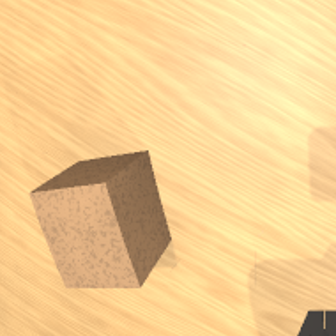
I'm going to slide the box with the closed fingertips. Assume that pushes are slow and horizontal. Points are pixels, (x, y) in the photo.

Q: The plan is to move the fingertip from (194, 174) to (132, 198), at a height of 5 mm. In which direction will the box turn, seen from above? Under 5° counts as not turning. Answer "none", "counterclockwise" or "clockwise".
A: none
